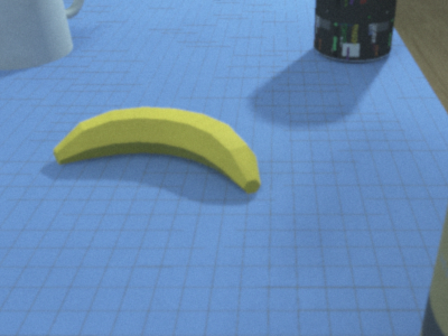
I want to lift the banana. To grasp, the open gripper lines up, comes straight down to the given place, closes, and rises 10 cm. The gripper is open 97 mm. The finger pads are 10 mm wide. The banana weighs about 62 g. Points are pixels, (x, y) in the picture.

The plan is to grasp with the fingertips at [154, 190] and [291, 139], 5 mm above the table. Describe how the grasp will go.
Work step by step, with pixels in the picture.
Way in: clear.
The fingers overlap it by 19 mm from their tips.
Width at the pads: 27 mm
Once gripped, the pads press on it about 10° from head-on.
Weight: about 62 g
Center of mass: [167, 139], 44 mm horizontally from the middle of where it's gripped
The pads can hold that.
Answer: It's held firmly, and lifts cleanly.
